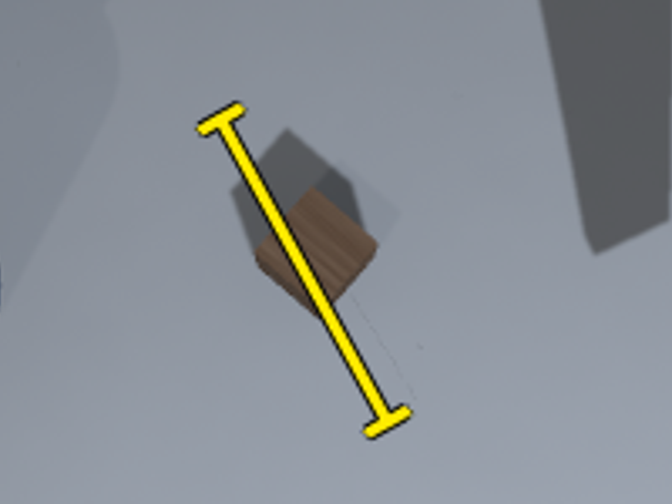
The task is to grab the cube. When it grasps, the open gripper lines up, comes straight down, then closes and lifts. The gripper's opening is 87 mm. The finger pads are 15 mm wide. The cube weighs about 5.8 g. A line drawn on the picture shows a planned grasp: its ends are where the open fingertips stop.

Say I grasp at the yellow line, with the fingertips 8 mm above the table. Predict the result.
It's held firmly, and lifts cleanly.
